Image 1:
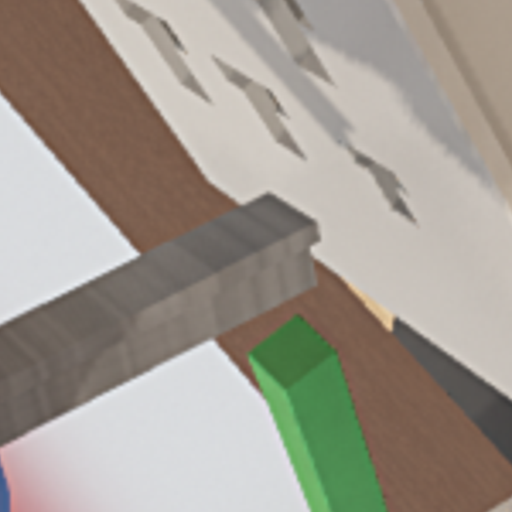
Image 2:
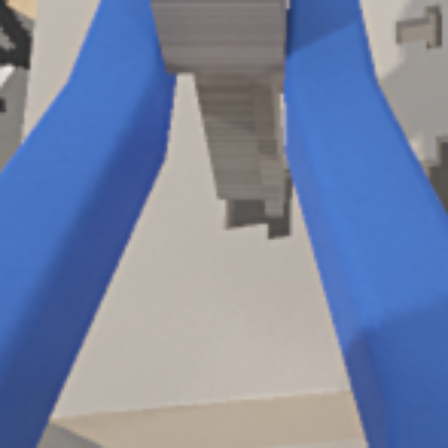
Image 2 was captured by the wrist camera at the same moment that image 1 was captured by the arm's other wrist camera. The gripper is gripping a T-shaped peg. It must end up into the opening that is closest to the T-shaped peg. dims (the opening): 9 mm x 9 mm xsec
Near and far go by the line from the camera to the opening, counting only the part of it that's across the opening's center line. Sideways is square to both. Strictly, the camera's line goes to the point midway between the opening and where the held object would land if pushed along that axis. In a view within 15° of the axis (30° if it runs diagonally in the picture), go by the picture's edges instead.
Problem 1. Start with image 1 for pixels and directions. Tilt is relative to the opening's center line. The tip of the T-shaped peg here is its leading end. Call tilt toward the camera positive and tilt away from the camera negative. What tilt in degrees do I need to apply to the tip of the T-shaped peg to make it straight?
+15°

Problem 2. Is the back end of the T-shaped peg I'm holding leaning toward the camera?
Yes.

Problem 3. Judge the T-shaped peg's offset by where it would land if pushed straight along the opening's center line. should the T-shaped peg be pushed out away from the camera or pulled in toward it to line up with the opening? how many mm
pushed out away from the camera, 3.5 mm

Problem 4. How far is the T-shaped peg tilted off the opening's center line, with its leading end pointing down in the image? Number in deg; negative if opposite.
14

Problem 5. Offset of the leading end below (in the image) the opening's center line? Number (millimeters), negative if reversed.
-1.7

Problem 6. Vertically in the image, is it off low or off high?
High

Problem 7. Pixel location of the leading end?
[299, 242]

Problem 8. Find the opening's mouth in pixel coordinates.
[385, 187]

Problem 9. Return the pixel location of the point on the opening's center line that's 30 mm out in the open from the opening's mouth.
[156, 398]

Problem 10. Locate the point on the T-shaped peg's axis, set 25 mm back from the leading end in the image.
[72, 357]

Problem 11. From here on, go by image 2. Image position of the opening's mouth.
[258, 206]

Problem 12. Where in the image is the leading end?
[251, 185]

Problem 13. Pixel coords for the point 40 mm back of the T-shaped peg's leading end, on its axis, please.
[231, 47]

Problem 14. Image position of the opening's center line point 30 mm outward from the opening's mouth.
[152, 115]

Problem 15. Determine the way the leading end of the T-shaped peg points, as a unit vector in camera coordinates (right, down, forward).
[0.00, 0.45, 0.89]

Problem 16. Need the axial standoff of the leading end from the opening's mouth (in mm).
10.3 mm

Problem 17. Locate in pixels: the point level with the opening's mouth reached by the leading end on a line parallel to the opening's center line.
[284, 214]

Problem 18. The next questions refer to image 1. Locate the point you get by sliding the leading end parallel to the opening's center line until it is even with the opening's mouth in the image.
[379, 169]
